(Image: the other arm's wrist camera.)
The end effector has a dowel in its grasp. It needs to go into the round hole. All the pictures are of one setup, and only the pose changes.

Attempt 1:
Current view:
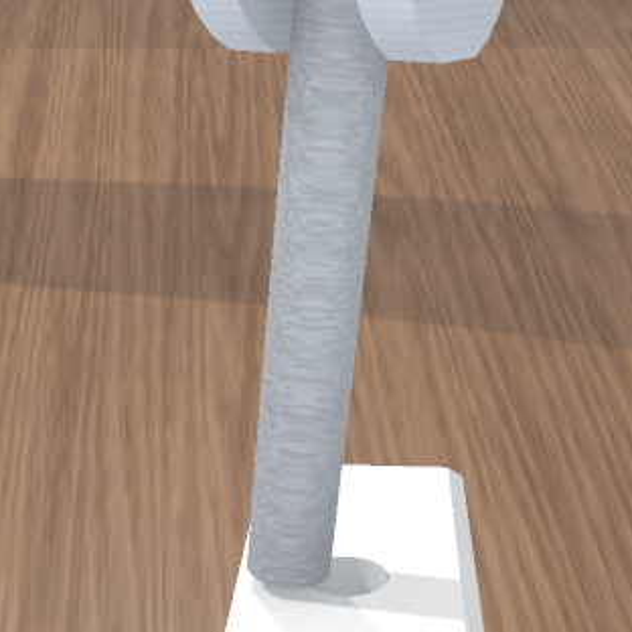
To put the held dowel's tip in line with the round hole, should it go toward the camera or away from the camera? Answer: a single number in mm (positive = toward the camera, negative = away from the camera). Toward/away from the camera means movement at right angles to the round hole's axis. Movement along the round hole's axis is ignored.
-0.5
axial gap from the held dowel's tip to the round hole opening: 0.8 mm

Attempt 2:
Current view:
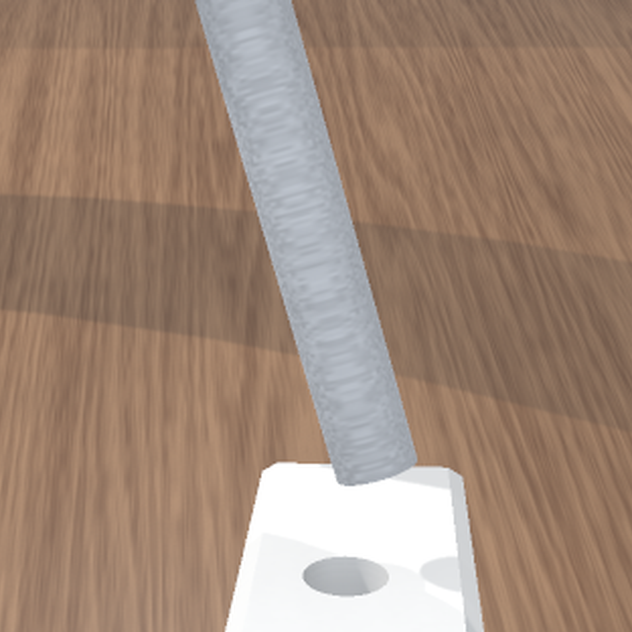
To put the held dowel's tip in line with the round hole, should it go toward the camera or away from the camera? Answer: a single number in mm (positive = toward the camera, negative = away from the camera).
+1.6
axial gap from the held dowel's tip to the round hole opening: 6.2 mm

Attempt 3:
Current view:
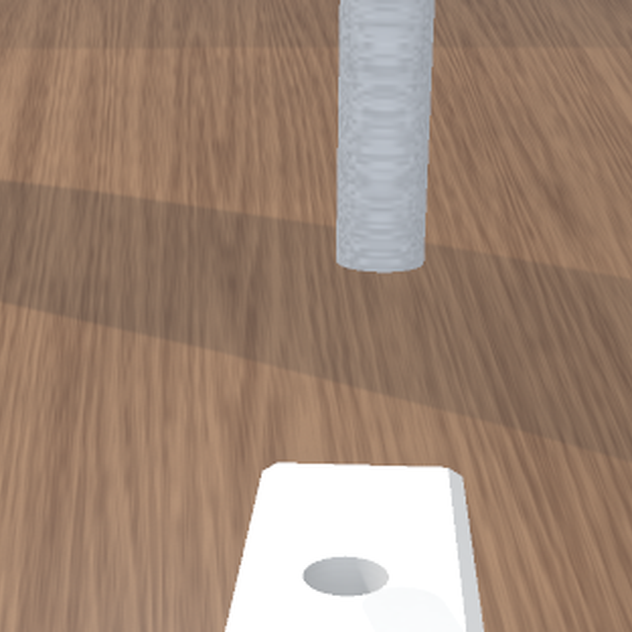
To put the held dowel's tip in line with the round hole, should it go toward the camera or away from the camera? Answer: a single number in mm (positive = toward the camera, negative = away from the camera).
+3.2
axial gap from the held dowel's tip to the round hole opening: 18.1 mm
